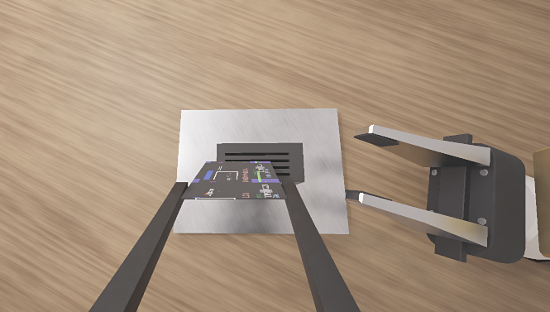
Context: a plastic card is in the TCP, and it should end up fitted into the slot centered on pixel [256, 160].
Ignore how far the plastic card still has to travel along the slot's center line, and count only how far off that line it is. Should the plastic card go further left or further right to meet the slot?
right

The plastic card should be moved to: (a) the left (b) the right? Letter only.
b

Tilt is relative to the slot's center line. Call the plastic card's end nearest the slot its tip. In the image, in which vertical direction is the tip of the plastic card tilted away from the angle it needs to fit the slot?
Up

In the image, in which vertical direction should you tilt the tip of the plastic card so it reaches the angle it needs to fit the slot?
Down

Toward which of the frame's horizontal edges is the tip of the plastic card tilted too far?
Toward the top edge

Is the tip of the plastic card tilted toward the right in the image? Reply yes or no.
no

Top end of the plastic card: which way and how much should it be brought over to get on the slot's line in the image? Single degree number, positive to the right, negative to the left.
-2°

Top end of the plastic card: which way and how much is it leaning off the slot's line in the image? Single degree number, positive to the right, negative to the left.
2°
